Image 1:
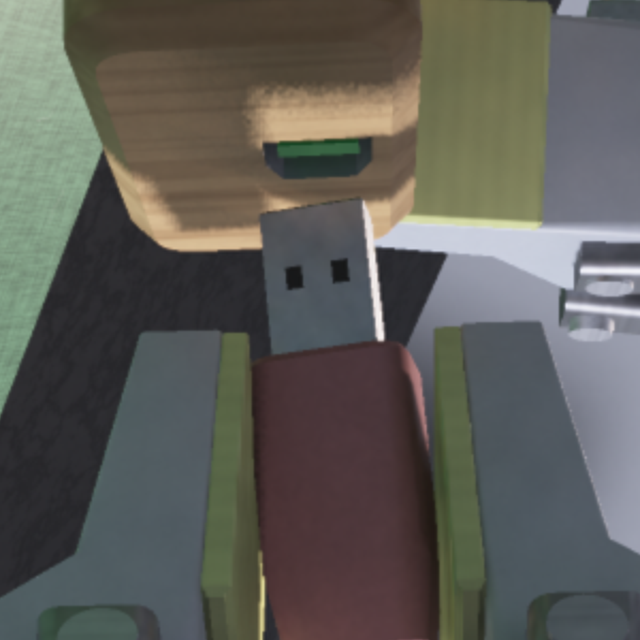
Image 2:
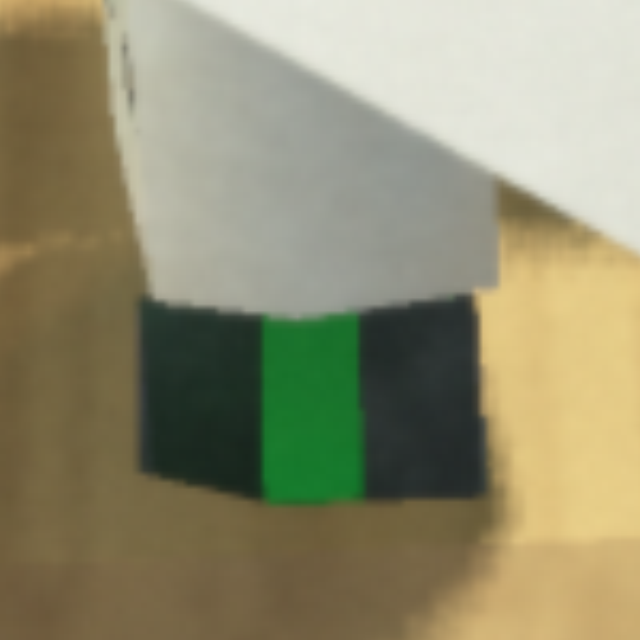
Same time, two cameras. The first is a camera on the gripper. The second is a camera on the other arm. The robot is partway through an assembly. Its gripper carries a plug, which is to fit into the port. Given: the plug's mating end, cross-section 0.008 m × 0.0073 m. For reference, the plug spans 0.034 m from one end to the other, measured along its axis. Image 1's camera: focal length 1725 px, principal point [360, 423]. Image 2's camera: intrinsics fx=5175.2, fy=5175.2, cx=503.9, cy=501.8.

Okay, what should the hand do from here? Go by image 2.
Swing the plug's tail end 3.1° away from the viewer, pivoting on its tip. Twist it 8.7° clockwise, as seen from its tail end. Then push it straight in.

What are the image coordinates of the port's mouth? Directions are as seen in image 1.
[318, 159]

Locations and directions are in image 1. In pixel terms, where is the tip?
[318, 219]

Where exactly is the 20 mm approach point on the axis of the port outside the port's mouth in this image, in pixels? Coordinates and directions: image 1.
[329, 404]

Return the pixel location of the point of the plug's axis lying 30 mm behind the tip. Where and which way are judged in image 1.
[357, 600]

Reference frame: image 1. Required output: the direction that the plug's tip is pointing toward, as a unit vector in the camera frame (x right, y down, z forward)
[-0.10, -0.96, 0.24]

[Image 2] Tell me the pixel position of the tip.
[299, 197]

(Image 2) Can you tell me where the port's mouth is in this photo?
[309, 376]

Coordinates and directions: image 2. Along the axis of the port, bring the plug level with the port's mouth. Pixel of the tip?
[309, 370]

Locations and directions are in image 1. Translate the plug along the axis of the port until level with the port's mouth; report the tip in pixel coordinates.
[316, 159]

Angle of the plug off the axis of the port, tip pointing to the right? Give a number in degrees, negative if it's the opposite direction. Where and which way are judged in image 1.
-3.1
